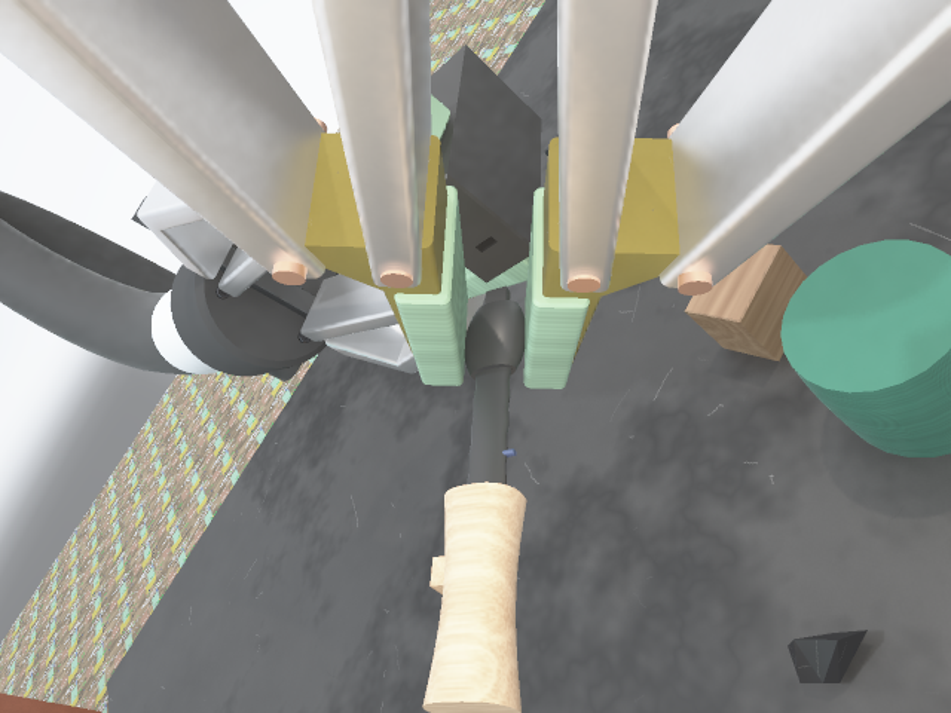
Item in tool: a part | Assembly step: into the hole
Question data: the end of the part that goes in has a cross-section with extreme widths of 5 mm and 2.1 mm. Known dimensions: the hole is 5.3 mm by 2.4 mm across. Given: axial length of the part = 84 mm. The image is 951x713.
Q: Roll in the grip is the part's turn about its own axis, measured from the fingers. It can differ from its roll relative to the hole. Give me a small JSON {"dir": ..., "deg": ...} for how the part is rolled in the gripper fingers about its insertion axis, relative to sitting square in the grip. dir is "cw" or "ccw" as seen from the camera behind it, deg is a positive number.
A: {"dir": "ccw", "deg": 25}
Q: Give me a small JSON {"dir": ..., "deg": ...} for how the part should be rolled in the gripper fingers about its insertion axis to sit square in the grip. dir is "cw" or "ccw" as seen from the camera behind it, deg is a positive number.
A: {"dir": "cw", "deg": 25}
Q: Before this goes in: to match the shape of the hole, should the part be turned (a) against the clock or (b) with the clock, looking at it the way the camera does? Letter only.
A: a
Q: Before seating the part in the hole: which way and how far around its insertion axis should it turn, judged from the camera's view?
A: counterclockwise 19°
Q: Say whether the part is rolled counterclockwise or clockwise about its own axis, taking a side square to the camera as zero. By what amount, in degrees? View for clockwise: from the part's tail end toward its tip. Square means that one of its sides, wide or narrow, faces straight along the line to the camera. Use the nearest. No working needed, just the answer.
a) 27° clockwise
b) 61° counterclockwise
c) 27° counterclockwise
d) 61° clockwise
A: c
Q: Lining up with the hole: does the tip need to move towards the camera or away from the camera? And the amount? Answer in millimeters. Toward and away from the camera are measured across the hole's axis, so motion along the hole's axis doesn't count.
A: towards, 0.8 mm
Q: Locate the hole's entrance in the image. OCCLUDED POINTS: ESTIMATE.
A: [486, 244]
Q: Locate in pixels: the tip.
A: [498, 291]
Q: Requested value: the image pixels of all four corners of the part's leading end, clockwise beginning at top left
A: [486, 291], [506, 285], [510, 291], [490, 297]
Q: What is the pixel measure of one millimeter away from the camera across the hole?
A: 3.1
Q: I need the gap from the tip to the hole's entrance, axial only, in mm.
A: 13.6 mm
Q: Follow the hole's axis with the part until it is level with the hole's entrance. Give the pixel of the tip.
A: [500, 248]
